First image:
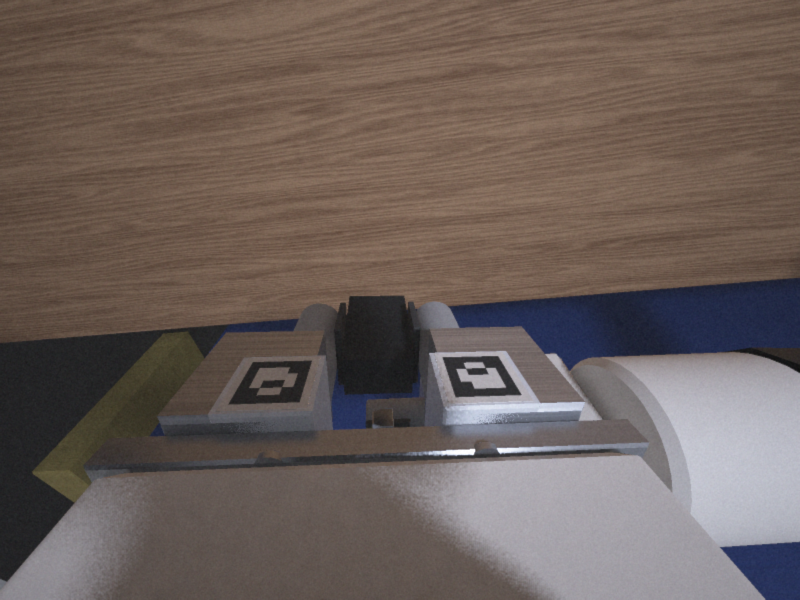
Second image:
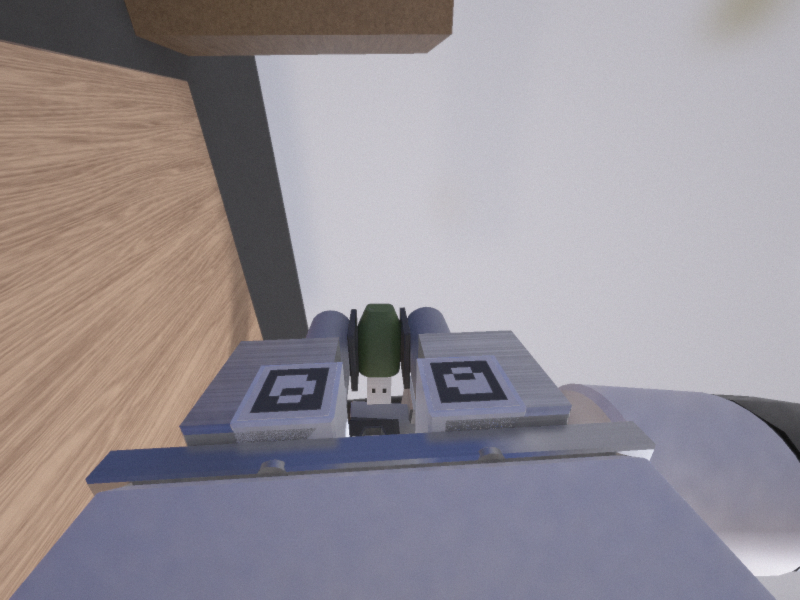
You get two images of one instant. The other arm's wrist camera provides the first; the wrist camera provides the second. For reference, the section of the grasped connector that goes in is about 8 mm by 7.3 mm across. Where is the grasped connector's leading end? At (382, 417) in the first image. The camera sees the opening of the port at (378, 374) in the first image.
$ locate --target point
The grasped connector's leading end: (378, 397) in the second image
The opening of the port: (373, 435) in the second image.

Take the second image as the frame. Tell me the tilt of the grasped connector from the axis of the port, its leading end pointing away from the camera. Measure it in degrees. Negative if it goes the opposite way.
-2

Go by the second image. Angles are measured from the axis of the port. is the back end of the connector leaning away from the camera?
yes

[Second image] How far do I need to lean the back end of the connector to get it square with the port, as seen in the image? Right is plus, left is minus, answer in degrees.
-2°

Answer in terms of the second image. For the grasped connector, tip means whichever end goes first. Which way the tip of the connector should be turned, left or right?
It should be turned to the right.

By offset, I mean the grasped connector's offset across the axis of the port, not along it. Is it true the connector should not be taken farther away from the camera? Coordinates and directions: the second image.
No

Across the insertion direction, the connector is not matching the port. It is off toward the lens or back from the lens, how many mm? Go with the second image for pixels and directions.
Toward the lens, 1.3 mm.
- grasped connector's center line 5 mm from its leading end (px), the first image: (382, 426)
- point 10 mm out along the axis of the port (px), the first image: (378, 395)
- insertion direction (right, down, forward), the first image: [0.01, -0.85, -0.52]
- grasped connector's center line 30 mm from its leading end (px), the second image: (379, 319)
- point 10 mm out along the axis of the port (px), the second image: (372, 414)
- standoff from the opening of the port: 18.8 mm
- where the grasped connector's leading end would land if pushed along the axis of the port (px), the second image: (379, 438)
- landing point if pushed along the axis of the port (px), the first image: (382, 379)
